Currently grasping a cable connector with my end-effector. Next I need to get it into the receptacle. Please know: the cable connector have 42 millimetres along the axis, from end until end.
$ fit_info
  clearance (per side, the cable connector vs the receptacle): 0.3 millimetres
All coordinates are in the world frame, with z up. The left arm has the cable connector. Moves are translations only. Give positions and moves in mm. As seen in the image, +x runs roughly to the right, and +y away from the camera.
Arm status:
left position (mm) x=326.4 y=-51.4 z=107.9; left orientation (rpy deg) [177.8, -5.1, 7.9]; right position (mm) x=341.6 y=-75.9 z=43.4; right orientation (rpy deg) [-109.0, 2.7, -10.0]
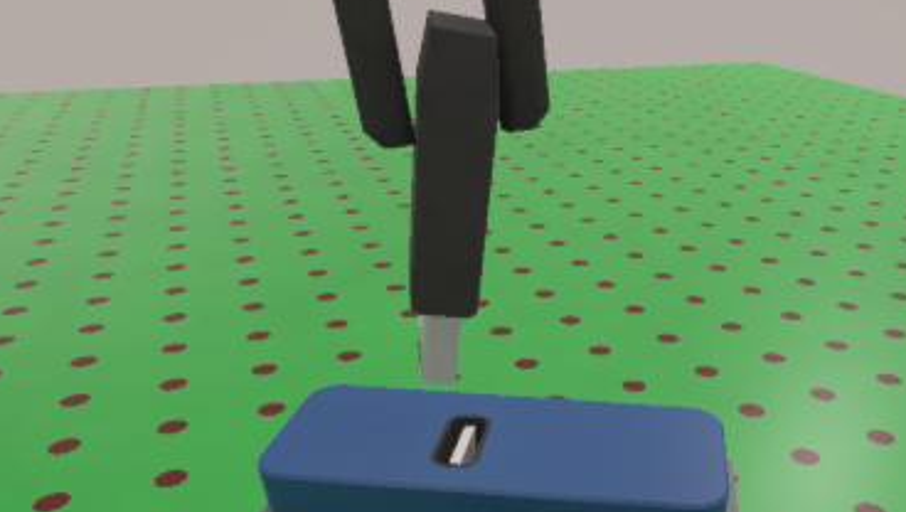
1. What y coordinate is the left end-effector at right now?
-51.4

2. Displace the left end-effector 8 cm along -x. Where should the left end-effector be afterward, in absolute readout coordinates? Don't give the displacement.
x=246.4 y=-51.4 z=107.9
